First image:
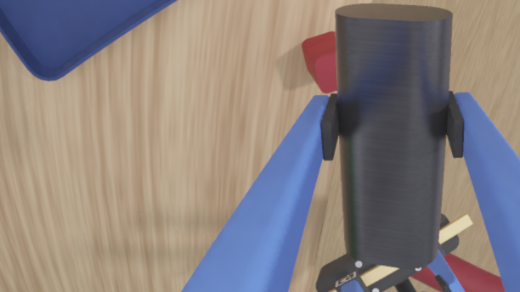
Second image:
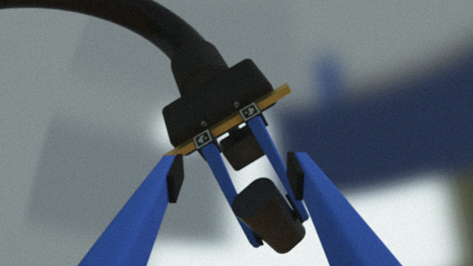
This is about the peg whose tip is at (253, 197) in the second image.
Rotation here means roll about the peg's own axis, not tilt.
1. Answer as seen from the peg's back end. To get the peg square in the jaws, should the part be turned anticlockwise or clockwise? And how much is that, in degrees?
Anticlockwise, 13.3 degrees
